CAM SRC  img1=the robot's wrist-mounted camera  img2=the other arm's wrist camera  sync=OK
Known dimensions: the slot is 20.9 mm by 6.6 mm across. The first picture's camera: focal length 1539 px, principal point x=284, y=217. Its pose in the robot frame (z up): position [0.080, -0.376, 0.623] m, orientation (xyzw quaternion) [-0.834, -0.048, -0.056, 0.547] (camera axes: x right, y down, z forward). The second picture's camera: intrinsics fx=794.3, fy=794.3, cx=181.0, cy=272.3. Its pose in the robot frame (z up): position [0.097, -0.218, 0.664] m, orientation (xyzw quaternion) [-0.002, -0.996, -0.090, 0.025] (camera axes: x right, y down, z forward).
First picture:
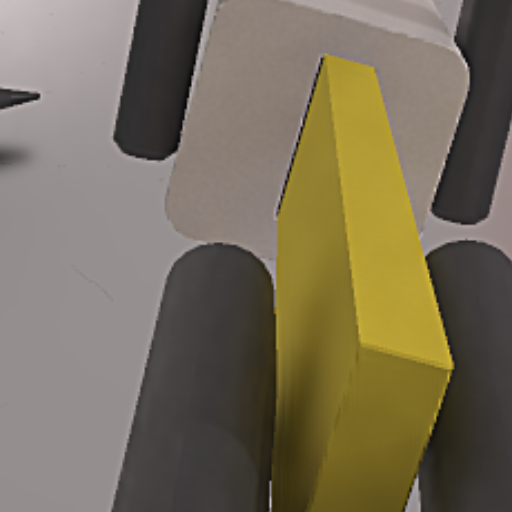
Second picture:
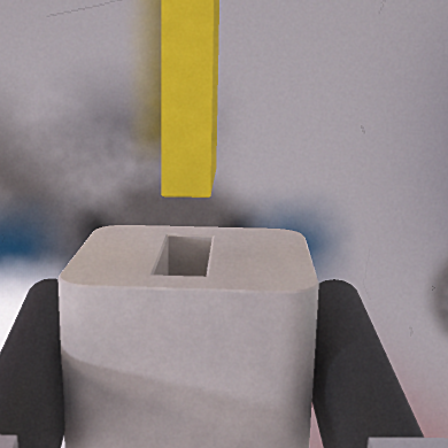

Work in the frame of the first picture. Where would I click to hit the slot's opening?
x=324, y=145

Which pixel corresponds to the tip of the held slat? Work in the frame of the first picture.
x=325, y=143

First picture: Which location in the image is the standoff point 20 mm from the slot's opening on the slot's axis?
x=328, y=191

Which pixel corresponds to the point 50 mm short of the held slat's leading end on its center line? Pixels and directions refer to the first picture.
x=338, y=291

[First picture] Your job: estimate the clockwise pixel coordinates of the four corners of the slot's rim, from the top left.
x=321, y=56, x=374, y=71, x=326, y=231, x=274, y=217

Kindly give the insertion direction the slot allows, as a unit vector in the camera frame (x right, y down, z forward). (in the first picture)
[0.00, -0.30, 0.96]

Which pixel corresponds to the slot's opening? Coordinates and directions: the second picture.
x=185, y=253

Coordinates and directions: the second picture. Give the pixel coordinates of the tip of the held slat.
x=191, y=182

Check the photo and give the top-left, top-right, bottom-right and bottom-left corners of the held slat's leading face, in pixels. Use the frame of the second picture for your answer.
x=175, y=169, x=216, y=170, x=210, y=198, x=161, y=196

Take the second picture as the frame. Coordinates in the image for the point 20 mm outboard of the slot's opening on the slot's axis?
x=186, y=103

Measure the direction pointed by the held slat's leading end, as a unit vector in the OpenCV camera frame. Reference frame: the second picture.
[-0.01, 0.96, 0.29]

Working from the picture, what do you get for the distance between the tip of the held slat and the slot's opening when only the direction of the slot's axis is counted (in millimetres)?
10 mm

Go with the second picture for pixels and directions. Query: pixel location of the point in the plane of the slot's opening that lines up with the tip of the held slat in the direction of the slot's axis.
x=190, y=258

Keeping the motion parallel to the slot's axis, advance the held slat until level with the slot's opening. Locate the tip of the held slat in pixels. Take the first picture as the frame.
x=323, y=122

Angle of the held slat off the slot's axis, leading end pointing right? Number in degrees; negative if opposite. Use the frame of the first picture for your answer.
0

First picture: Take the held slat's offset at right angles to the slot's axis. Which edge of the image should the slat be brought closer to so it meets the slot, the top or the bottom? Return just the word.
bottom

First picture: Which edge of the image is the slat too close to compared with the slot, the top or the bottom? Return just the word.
top

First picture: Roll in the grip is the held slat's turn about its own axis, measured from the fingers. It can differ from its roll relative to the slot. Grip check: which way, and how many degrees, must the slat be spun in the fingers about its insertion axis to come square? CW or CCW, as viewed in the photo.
CCW 17°

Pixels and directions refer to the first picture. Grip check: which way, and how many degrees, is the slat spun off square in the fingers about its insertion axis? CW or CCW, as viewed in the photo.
CW 17°

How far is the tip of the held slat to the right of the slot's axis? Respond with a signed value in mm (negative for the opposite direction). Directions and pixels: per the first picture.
0

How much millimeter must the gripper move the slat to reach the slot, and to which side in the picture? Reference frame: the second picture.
1 mm to the left
